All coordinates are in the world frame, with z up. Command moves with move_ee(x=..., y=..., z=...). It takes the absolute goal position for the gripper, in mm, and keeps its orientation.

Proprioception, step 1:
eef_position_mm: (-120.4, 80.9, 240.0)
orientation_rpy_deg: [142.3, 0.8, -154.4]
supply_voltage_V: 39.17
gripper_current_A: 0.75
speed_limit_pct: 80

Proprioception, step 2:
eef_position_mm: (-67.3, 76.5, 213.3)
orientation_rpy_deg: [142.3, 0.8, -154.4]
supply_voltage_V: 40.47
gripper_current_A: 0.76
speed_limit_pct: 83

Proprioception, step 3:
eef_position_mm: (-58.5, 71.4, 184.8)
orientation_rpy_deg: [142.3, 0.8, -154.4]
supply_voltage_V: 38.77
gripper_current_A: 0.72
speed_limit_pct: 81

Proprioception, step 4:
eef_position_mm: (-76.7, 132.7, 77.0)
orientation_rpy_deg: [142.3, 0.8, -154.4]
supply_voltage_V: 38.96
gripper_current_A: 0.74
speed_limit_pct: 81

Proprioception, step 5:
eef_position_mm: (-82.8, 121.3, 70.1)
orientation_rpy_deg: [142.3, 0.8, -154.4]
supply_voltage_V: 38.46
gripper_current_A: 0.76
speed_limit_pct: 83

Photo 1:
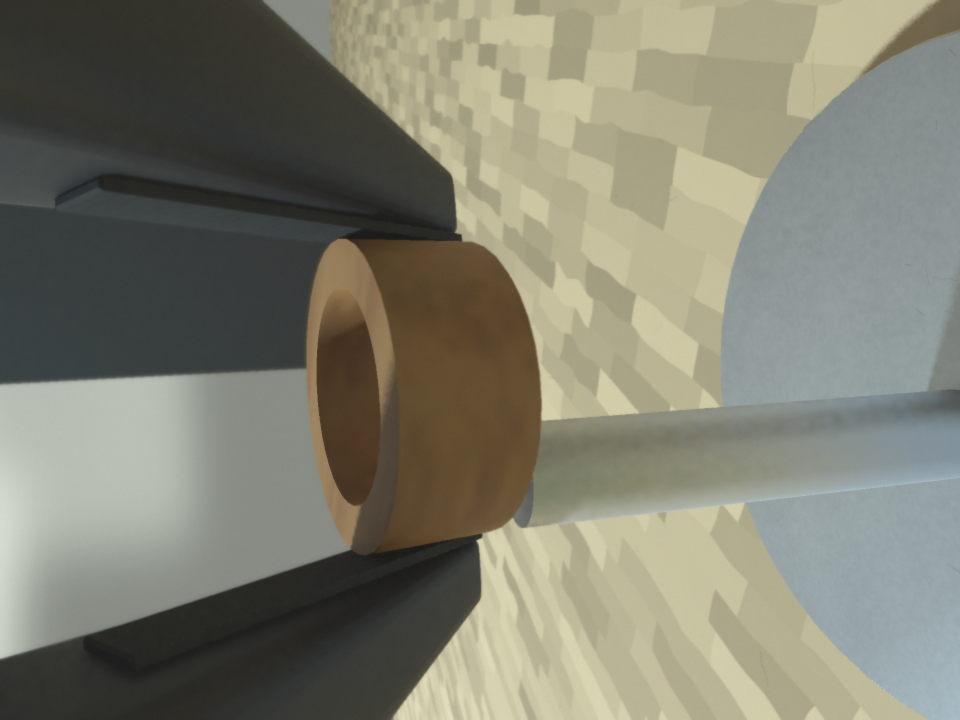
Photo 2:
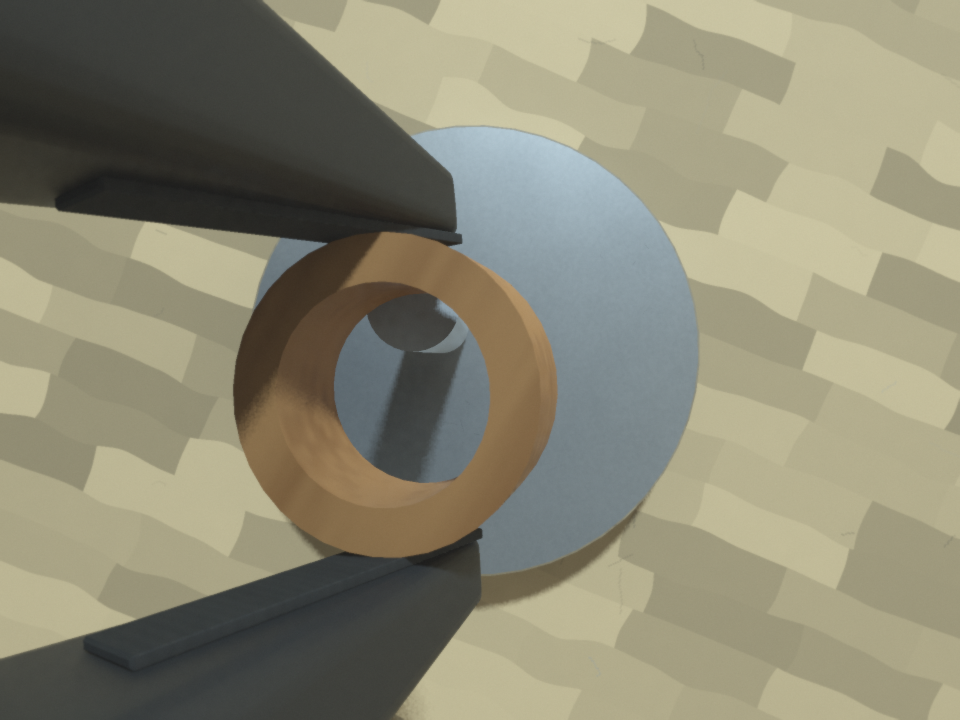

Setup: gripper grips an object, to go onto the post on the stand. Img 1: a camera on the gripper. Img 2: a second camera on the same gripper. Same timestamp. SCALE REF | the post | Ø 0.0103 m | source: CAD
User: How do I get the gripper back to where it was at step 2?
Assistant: move_ee(x=-67.3, y=76.5, z=213.3)
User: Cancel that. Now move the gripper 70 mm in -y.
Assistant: move_ee(x=-82.8, y=51.3, z=70.1)
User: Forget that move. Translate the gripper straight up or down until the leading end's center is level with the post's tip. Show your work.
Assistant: Now at (-82.8, 121.3, 70.1)
Move by (0.0, 0.0, -4.3)
x: -82.8 + 0.0 = -82.8
y: 121.3 + 0.0 = 121.3
z: 70.1 - 4.3 = 65.8
So: move_ee(x=-82.8, y=121.3, z=65.8)
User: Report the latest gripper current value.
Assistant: 0.76 A
